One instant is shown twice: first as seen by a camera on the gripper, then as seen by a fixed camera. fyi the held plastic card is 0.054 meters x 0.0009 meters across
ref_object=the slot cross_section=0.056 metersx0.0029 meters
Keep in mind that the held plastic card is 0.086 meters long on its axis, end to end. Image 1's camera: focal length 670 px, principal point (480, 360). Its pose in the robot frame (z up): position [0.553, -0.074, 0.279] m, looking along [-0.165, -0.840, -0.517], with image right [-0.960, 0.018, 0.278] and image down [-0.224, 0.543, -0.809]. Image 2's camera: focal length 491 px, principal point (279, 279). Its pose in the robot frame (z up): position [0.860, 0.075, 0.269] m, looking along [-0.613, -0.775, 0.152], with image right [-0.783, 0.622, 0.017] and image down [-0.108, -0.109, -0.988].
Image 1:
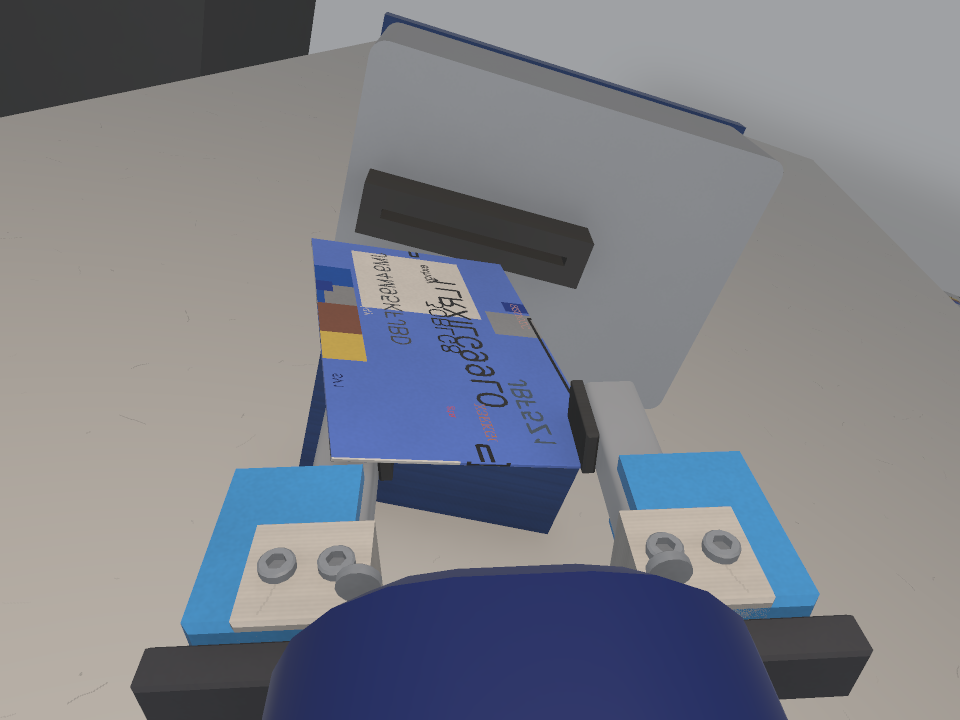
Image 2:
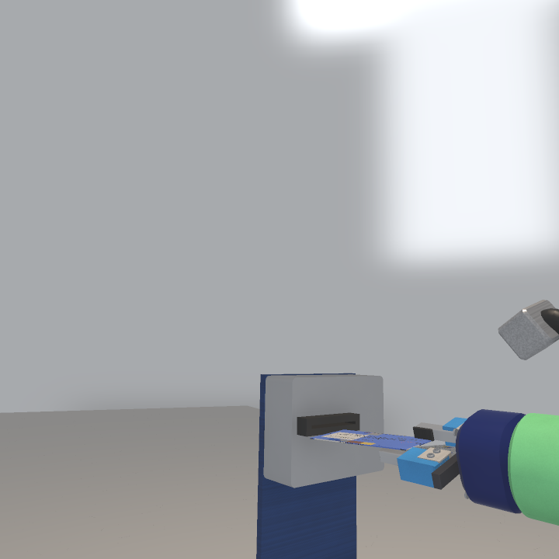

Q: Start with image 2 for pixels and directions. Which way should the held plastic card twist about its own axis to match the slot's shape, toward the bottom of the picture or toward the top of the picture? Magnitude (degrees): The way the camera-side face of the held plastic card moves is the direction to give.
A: Up, 1°
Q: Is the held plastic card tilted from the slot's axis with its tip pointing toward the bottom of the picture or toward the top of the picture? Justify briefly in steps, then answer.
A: Tip at (327, 433)
50 mm back along its center line: (379, 439)
If it were straight, that would be at (371, 442)
The difference has a component of 3.9 px toward the top of the picture
At about 1.29 px/mm, that's 3.9 / 1.29 = 3.0 mm
Its back end leans asin(3.0 / 50) = 3° that way, so its tip points toward the bottom of the picture
Answer: Down
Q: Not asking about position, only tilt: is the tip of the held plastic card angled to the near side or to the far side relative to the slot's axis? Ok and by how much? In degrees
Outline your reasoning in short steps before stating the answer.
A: If it were straight, the held plastic card would be seen about 45° from end-on
It's seen about 57° from end-on
Its back end leans 57 - 45 = 12° to the far side, so its tip points to the near side
Answer: Near side, 12°
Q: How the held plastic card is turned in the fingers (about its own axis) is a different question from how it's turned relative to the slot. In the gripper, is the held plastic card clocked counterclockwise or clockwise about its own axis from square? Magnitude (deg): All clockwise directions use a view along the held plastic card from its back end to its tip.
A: Clockwise, 15°
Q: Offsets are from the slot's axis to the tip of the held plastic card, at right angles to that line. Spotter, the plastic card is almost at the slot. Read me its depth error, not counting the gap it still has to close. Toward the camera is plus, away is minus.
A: +16.2 mm
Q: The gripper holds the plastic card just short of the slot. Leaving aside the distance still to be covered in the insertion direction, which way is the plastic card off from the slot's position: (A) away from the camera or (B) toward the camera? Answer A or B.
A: B
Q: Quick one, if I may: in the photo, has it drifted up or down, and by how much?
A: Down, 8.8 mm
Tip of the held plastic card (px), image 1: (410, 252)
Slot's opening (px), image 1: (475, 238)
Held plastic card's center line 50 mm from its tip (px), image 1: (445, 352)
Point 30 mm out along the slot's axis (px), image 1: (477, 284)
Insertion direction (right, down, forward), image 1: [-0.02, -0.54, 0.84]
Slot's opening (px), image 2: (334, 424)
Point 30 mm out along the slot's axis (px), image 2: (358, 428)
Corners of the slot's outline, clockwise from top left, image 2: (311, 425), (355, 421), (355, 424), (311, 428)
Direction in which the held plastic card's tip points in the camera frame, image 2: [-0.78, 0.10, 0.62]
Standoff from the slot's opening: 9.4 mm
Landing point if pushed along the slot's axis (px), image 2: (320, 432)
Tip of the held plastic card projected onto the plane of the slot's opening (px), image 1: (412, 239)
